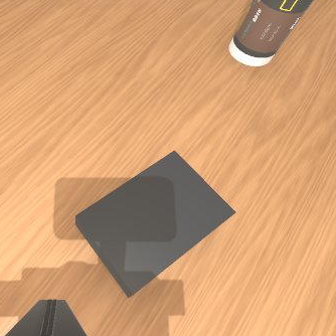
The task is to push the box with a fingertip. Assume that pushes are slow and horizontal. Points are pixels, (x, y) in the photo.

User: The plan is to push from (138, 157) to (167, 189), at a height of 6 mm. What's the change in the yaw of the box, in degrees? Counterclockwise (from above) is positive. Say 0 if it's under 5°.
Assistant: -25
